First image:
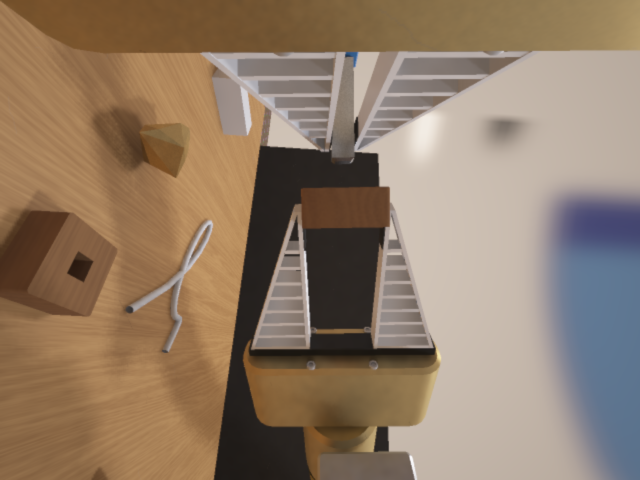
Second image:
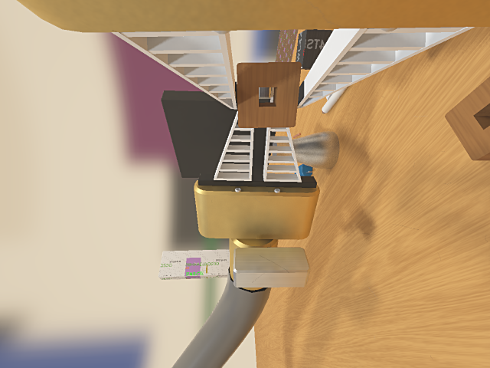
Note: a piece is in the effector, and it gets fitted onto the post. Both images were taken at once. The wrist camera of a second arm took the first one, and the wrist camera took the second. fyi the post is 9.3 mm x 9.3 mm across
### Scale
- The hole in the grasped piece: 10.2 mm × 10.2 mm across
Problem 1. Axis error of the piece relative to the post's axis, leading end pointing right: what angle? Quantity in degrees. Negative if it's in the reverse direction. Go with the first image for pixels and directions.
0
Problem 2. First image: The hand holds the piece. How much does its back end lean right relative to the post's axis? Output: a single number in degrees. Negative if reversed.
0
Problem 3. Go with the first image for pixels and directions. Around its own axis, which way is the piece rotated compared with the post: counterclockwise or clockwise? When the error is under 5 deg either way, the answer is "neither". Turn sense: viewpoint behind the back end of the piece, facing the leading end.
neither
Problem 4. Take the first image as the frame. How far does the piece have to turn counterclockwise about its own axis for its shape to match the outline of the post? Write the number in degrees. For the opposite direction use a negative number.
0
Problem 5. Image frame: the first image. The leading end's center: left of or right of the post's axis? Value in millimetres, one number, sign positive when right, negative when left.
0
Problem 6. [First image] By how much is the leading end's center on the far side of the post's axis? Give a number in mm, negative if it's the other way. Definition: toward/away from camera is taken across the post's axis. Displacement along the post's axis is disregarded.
0
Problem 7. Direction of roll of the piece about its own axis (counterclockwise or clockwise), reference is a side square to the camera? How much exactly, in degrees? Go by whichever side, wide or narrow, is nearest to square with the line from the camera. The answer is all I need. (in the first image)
Clockwise, 4 deg
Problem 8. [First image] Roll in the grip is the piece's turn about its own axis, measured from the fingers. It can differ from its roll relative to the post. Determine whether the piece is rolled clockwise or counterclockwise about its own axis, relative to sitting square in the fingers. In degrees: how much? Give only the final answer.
0 deg
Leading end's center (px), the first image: (342, 191)
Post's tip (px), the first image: (342, 162)
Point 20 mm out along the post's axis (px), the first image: (343, 208)
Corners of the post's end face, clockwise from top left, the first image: (335, 161), (351, 160), (349, 164), (334, 164)
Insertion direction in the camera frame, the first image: [-0.02, -1.00, -0.07]
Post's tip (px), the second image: (264, 91)
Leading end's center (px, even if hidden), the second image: (265, 93)
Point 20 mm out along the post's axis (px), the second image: (266, 95)
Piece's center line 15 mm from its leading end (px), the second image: (267, 97)
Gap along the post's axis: 12 mm
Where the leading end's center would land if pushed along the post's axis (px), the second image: (264, 91)
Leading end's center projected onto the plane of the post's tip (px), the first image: (342, 162)
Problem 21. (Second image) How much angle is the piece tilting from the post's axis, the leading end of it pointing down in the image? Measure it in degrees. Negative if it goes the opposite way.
0
